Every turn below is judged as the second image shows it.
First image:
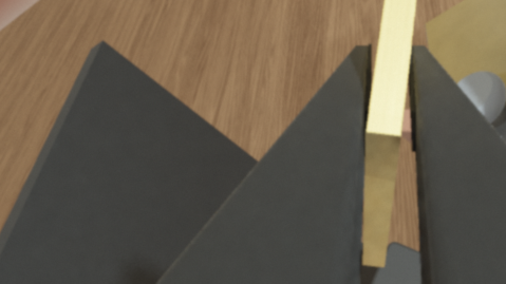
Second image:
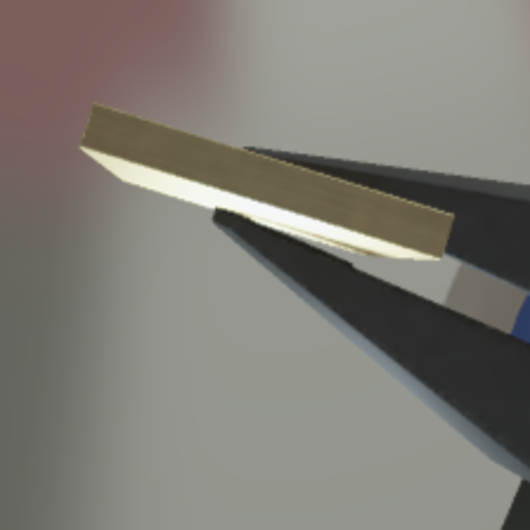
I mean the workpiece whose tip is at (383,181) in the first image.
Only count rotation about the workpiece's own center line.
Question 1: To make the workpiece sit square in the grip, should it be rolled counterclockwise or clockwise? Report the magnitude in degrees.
clockwise, 7 deg

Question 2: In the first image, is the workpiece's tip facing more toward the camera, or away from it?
away
